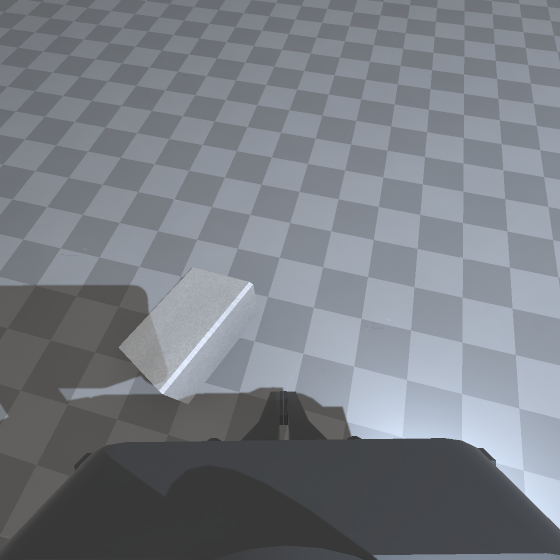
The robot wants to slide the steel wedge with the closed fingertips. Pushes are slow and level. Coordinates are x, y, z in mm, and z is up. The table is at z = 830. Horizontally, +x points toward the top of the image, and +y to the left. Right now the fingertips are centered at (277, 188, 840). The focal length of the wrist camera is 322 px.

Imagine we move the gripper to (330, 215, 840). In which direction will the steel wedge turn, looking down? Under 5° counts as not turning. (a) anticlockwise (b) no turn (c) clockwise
a
